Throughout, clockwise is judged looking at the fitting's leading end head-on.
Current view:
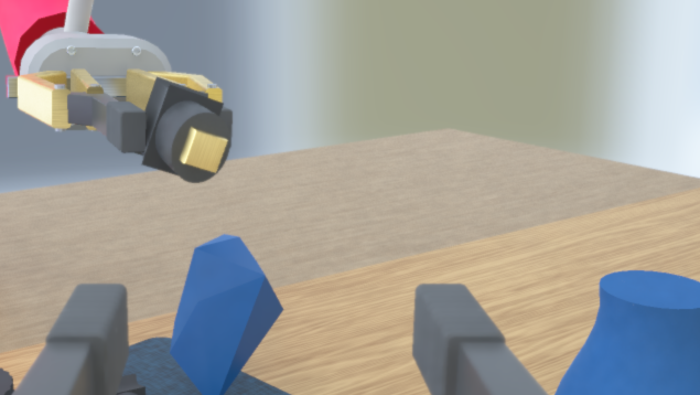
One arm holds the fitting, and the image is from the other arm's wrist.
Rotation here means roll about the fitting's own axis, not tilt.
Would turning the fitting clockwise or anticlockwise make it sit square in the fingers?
anticlockwise
